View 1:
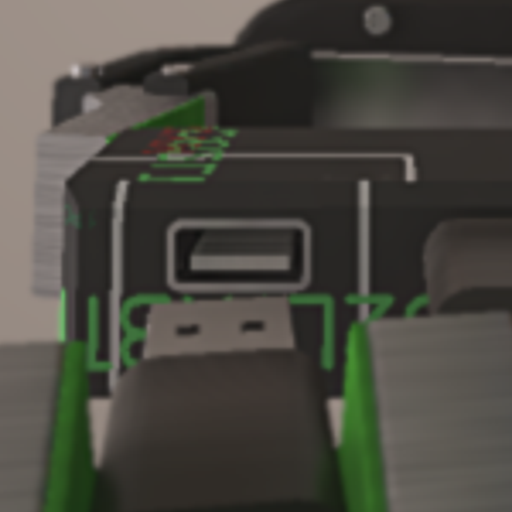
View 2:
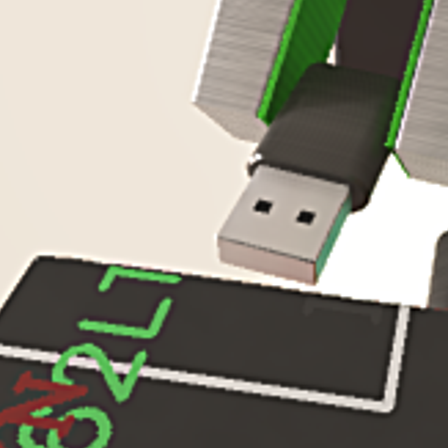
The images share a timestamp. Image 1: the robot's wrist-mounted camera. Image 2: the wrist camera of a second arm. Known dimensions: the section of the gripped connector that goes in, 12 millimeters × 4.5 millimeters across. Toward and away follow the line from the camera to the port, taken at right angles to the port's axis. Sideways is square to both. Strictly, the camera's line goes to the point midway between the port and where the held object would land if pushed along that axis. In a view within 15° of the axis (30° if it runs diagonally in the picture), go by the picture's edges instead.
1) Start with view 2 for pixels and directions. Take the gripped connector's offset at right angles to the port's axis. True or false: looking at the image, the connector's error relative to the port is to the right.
False

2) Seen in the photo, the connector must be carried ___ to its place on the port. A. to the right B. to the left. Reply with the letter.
A

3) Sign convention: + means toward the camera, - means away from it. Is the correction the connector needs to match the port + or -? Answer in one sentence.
The correction is -.

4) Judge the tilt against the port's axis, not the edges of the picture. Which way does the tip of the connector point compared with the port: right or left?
Left

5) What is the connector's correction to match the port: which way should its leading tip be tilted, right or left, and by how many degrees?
Right, 7 degrees

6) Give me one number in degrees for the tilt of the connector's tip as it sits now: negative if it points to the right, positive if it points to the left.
+7°

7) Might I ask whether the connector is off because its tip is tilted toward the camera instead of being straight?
No

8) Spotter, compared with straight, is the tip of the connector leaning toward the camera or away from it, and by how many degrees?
Away from the camera, 6°

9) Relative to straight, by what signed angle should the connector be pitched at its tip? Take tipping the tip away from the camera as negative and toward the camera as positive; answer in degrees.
+6°
